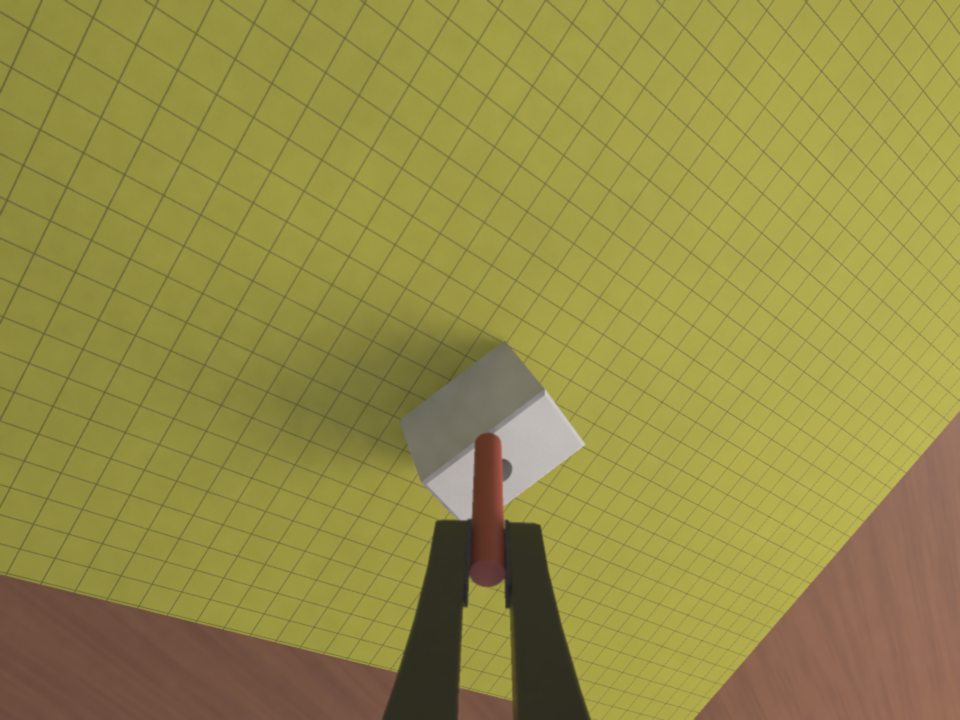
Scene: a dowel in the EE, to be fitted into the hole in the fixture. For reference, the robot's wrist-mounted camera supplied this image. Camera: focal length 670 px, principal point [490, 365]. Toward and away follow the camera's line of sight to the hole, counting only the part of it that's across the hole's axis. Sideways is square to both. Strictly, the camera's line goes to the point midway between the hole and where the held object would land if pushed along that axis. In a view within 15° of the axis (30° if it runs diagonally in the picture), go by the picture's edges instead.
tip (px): [488, 444]
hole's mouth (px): [498, 471]
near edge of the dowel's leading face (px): [482, 433]
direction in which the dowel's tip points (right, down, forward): [0.00, -0.43, 0.90]
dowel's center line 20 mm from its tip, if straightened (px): [511, 487]
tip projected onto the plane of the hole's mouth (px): [481, 431]
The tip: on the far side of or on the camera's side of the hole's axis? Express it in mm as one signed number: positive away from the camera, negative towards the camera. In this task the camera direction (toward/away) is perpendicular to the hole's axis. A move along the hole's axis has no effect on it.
-14.6
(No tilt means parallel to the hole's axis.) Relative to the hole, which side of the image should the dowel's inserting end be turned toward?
Left
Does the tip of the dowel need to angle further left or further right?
Further left
